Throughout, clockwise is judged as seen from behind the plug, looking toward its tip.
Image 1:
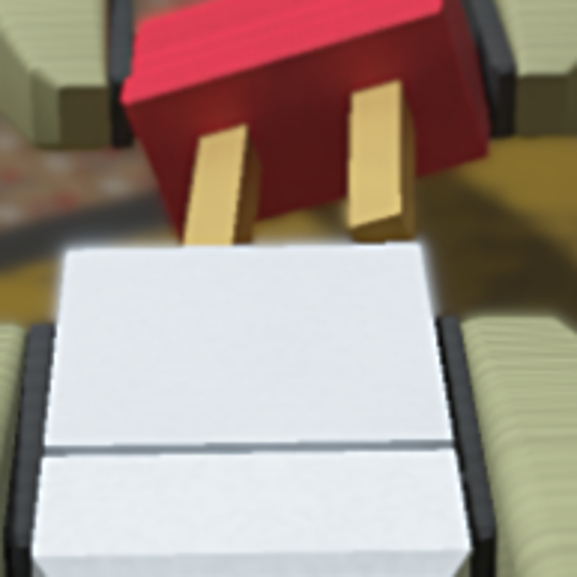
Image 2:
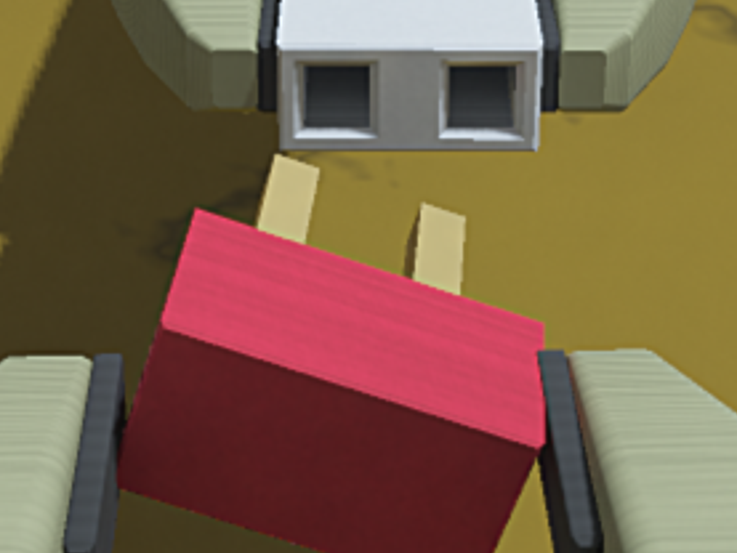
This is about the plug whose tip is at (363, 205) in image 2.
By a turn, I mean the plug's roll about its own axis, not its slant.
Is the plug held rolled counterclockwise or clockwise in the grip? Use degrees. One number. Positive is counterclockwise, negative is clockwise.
-18.4
